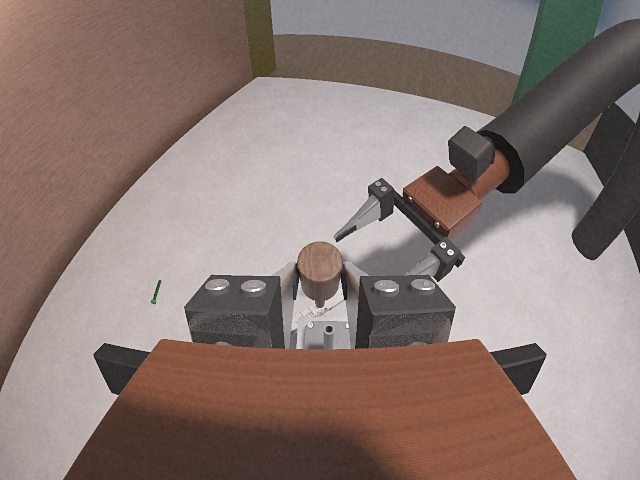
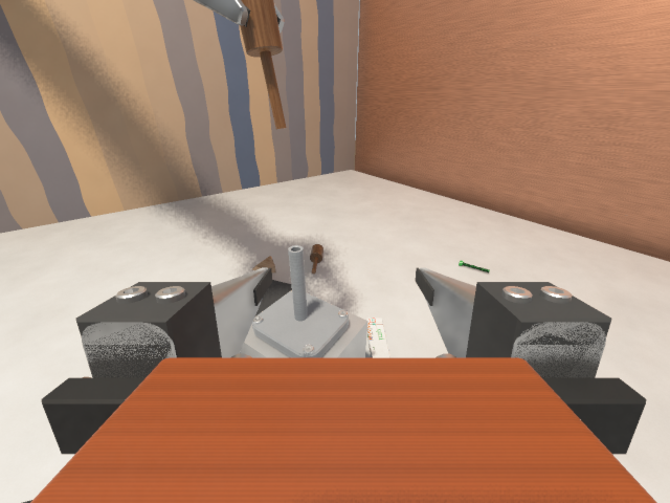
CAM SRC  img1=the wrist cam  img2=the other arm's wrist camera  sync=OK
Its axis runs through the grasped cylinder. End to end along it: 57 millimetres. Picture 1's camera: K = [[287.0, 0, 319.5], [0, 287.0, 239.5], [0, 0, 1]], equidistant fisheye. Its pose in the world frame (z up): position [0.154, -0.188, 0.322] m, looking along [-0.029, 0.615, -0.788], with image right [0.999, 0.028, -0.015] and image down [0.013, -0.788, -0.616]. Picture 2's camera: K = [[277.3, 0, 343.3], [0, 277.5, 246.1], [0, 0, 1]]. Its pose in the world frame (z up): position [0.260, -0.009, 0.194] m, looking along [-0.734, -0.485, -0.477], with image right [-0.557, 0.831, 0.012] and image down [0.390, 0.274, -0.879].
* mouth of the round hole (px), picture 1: (329, 329)
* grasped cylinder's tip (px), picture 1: (320, 303)
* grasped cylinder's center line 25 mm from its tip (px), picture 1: (320, 289)
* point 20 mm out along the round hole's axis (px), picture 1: (329, 319)
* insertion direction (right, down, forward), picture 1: [0.01, 0.62, 0.79]
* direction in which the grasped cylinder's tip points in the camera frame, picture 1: [0.00, 0.47, 0.88]
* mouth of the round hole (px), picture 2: (295, 248)
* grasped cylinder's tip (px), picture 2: (281, 128)
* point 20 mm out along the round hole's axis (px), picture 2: (293, 217)
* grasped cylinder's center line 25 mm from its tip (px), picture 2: (269, 71)
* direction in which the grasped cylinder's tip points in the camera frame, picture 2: [0.14, 0.90, 0.40]
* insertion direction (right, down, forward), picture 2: [-0.01, 0.88, 0.48]
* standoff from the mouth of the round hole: 64.9 mm
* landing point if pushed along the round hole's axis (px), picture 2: (291, 241)
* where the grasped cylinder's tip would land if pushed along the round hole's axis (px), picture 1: (321, 340)

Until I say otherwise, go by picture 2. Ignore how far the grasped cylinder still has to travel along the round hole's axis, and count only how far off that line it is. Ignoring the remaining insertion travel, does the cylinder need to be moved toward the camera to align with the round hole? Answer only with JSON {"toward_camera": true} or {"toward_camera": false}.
{"toward_camera": true}

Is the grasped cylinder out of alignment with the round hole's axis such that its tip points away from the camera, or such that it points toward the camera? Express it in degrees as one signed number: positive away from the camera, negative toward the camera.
-6

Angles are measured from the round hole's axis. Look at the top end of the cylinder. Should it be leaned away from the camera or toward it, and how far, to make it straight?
Toward the camera, 6 degrees

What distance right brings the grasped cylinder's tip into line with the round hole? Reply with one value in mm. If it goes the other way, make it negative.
2.3

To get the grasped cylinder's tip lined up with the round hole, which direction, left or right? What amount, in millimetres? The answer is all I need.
right, 2.3 mm

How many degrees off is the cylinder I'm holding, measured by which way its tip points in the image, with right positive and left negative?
8°

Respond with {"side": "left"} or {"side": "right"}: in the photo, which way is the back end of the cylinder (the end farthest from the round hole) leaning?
{"side": "left"}
